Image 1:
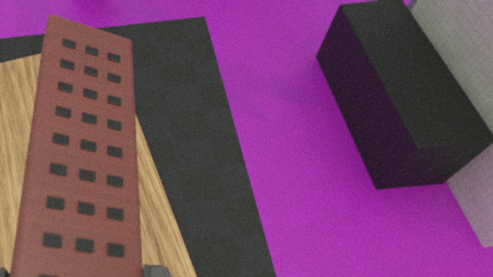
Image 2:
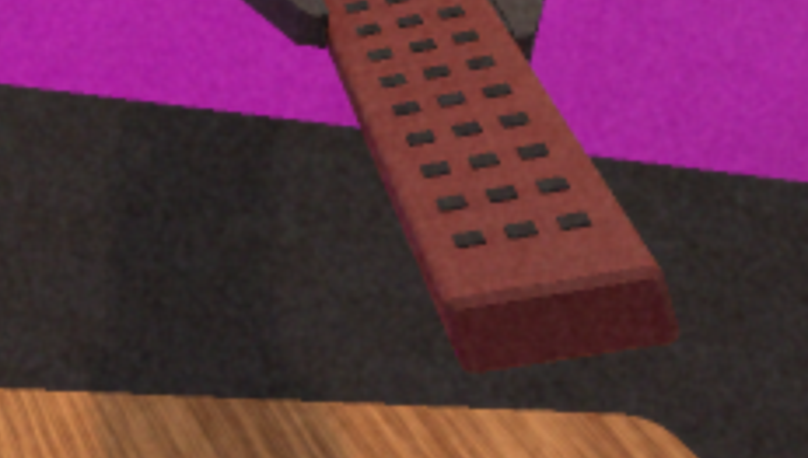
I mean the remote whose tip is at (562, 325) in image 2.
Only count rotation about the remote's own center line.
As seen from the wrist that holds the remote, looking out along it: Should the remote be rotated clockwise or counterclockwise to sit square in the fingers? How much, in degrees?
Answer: Counterclockwise, 21°

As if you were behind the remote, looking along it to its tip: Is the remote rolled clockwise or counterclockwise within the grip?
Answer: Clockwise
